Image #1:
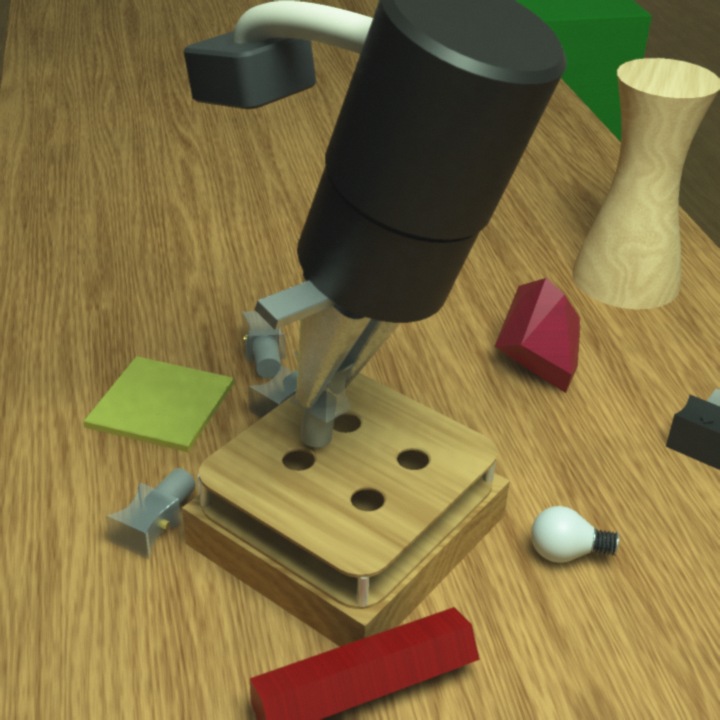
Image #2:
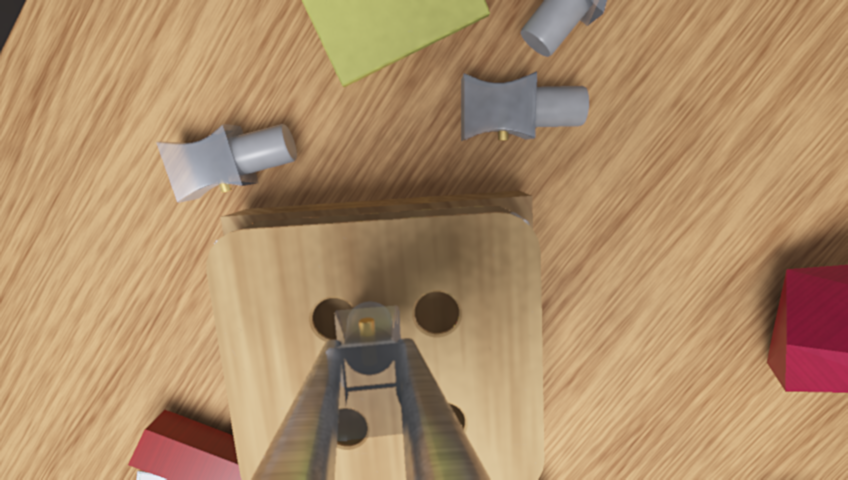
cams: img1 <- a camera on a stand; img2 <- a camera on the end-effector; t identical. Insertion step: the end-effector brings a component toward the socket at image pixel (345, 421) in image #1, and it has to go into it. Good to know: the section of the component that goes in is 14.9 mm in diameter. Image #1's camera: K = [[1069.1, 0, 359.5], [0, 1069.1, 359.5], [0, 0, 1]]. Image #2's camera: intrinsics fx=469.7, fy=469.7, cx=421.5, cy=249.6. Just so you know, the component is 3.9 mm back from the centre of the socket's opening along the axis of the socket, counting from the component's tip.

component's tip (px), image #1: x=316, y=438
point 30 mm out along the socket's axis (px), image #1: x=346, y=373
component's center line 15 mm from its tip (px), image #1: x=319, y=412
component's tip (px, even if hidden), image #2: x=369, y=322
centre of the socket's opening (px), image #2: x=436, y=313
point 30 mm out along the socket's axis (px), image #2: x=439, y=350
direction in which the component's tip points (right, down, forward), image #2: [-0.11, -0.21, 0.97]
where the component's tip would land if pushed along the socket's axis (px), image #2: x=371, y=318
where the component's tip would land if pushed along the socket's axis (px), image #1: x=316, y=444
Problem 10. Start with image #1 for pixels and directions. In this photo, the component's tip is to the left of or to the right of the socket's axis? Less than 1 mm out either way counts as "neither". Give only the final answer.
left
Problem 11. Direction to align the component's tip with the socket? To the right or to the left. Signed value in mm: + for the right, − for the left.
14
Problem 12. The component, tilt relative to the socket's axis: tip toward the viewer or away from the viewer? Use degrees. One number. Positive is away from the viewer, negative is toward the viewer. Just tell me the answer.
-5.0
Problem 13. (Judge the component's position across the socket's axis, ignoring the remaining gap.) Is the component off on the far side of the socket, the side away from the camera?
No
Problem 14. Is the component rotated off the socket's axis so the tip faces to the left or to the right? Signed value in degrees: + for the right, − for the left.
-5.0
